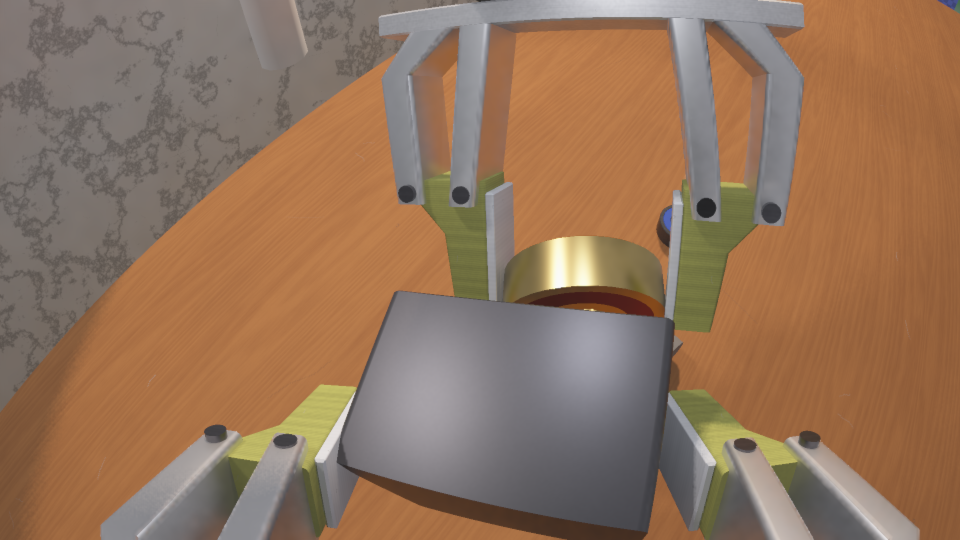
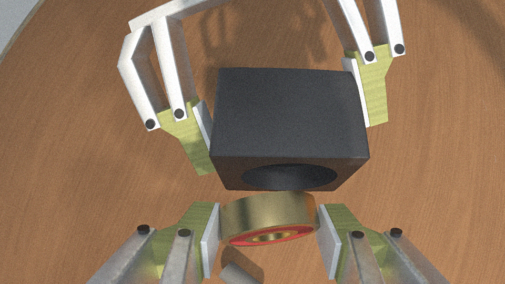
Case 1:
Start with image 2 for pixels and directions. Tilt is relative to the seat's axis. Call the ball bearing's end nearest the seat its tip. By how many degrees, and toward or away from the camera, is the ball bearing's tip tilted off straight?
6.5 degrees, away from the camera.

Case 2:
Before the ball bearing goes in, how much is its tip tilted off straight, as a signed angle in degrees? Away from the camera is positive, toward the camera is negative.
+6.5°

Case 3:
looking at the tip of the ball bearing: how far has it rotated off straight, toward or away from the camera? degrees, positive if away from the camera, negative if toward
+6.5°

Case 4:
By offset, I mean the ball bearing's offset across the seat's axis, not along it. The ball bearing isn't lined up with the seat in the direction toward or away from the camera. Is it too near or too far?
Too far

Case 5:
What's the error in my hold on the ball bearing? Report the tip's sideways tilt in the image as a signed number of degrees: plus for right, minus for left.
-9.8°

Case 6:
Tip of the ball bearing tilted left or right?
Left

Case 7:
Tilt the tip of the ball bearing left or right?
Right

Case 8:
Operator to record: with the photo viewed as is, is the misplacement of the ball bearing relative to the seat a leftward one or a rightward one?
Leftward

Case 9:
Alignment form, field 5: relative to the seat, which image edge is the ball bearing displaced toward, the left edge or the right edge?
Left edge
